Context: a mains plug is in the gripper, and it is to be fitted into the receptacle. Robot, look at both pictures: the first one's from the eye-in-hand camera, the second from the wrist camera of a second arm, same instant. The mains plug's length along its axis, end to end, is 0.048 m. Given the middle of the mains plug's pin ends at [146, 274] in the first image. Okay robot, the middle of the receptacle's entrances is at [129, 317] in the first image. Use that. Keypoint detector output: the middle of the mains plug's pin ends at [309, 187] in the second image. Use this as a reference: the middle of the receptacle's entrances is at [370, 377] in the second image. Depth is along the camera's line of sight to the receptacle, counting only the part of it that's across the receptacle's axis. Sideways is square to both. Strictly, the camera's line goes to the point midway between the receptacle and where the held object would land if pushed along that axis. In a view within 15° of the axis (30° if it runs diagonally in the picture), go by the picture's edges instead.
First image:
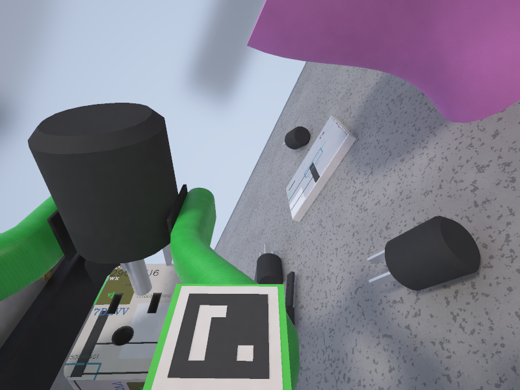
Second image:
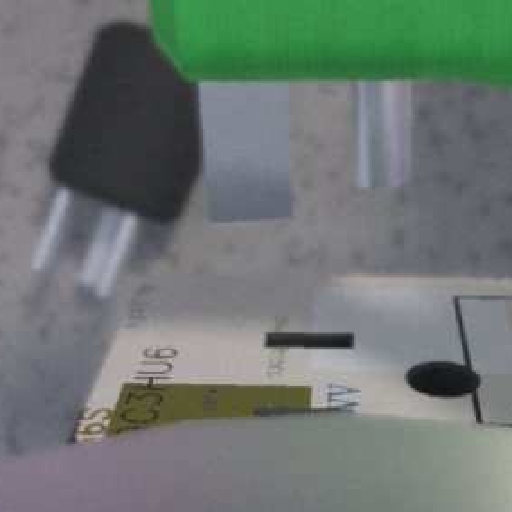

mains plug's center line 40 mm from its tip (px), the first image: [109, 150]
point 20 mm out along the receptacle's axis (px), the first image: [112, 274]
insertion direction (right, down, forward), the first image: [-0.02, 0.83, 0.56]
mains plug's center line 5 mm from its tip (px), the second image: [307, 128]
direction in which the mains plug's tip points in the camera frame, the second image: [0.03, 0.90, 0.44]
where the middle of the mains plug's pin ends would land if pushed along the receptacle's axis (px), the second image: [309, 339]
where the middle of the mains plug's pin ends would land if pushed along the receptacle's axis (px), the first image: [155, 302]
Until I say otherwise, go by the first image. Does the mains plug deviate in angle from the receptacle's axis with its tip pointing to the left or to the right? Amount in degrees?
0 degrees
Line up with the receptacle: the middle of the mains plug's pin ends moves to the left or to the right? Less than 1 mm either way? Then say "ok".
left
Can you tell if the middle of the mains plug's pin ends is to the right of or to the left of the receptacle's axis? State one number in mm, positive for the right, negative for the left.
+8
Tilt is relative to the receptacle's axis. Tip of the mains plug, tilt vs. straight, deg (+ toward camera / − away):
2°
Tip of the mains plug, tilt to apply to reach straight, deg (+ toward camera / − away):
-2°
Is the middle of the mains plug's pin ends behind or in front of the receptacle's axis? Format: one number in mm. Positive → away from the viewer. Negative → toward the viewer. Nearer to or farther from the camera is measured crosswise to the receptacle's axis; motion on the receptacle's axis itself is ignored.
+1
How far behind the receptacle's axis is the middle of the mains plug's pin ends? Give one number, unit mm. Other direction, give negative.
+1
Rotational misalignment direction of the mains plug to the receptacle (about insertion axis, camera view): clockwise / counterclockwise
counterclockwise
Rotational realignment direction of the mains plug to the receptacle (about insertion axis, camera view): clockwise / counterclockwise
clockwise
